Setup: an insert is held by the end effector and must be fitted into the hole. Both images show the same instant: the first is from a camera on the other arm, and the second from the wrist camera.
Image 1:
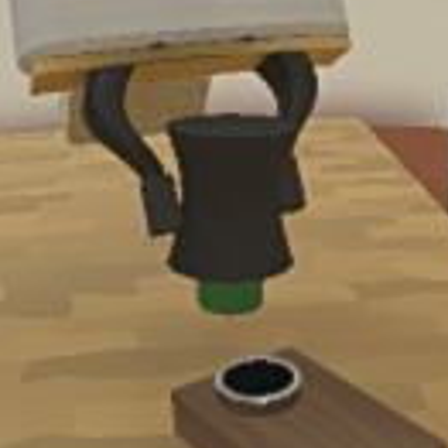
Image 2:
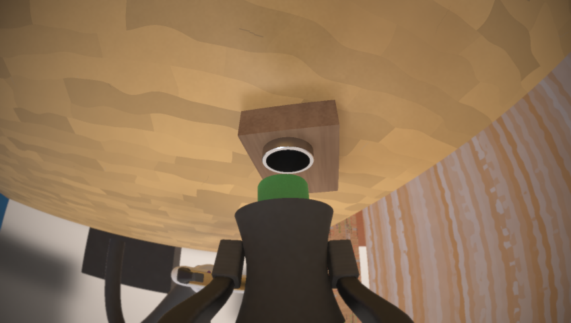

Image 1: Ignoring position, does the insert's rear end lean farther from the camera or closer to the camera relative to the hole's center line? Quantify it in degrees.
farther, 2°

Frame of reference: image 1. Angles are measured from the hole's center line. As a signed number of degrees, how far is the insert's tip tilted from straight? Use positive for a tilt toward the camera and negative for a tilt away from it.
+2°

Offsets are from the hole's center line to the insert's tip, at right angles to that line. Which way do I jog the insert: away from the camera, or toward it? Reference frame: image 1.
toward

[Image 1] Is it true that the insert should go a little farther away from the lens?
No

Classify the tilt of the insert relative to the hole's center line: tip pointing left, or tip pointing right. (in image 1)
left

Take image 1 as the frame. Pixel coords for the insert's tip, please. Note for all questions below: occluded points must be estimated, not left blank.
(230, 302)

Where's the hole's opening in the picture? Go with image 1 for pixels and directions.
(258, 377)

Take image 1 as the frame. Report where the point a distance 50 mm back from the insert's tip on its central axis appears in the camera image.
(231, 168)

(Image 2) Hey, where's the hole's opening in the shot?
(287, 161)

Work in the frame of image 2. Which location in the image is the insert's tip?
(282, 185)

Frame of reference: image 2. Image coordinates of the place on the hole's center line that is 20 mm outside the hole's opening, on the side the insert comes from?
(288, 192)

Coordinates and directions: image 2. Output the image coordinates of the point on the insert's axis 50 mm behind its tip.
(287, 290)

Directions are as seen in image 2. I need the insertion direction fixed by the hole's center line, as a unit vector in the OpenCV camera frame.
[0.00, -0.86, 0.51]

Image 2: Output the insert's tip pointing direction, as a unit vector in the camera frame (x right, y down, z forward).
[-0.05, -0.85, 0.53]

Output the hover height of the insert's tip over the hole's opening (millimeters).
23.6 mm

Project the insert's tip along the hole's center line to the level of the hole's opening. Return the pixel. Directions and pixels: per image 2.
(282, 145)

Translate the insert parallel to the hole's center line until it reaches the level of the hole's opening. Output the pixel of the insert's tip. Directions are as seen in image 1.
(232, 359)
